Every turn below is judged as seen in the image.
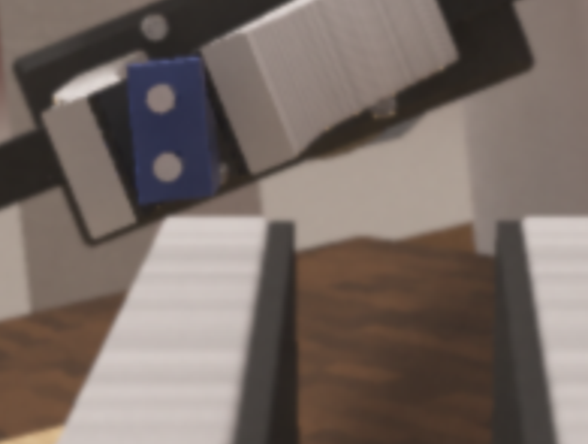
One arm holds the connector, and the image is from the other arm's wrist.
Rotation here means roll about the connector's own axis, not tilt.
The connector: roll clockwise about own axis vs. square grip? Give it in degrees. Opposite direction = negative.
16
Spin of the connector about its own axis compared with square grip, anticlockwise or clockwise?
clockwise
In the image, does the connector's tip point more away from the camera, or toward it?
toward
